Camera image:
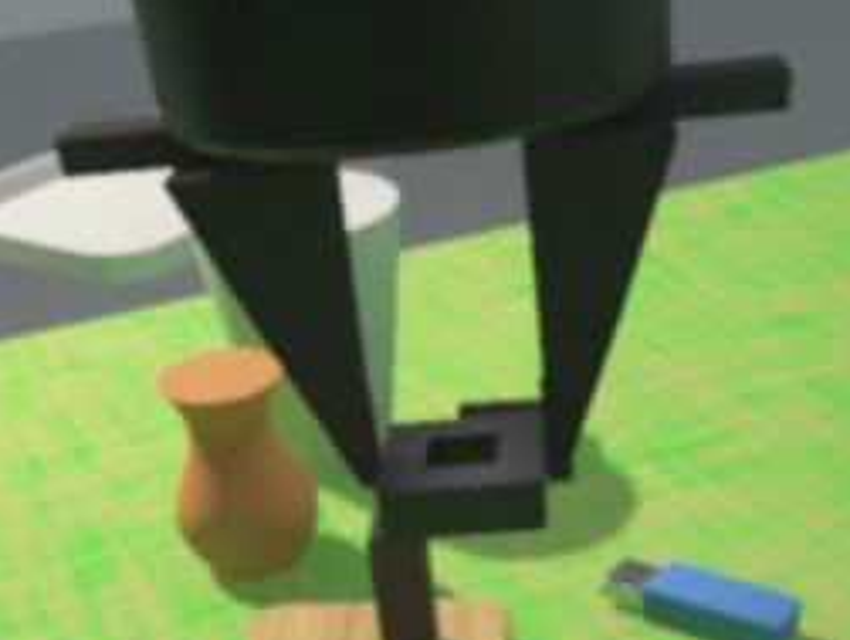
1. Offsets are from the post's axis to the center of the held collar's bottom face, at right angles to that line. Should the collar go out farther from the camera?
Yes

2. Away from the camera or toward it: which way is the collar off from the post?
toward

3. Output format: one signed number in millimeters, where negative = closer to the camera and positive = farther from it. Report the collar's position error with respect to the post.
-2.3

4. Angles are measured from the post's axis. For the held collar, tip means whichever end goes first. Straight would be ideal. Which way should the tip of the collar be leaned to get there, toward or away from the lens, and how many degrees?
Away from the lens, 3°

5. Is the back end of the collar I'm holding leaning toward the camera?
No.

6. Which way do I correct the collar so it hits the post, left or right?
left

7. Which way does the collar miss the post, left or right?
right

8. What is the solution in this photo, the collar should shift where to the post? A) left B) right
A
